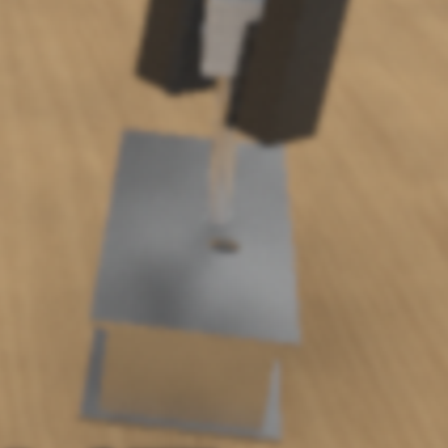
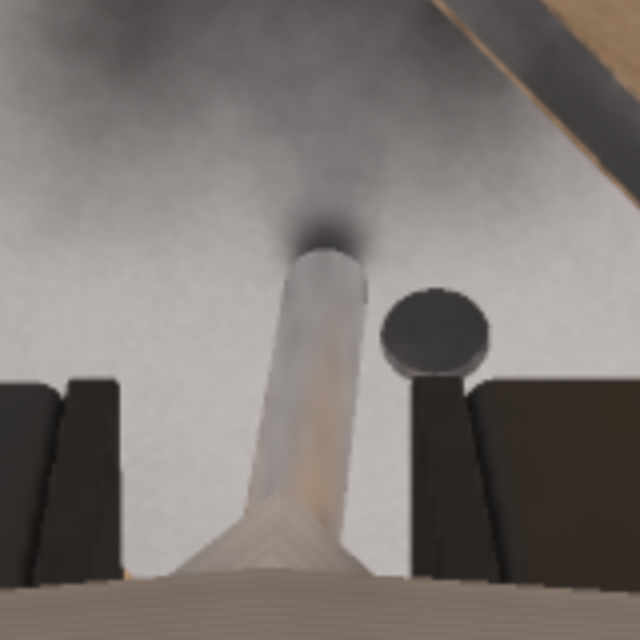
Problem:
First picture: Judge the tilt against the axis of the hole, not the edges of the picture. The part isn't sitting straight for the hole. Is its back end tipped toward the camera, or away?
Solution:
Away
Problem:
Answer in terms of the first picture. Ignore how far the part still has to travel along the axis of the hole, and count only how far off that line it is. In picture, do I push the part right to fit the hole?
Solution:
Yes
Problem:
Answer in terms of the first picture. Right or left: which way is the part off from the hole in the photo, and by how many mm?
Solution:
Left, 2.1 mm
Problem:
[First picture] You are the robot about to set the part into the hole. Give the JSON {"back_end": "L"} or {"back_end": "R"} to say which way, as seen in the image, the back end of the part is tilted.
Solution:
{"back_end": "L"}
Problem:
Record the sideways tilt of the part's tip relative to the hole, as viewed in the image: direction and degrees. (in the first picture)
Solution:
Right, 3°
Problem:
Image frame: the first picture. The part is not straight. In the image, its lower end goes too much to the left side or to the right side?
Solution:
right
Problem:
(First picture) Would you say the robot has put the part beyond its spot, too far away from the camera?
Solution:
Yes
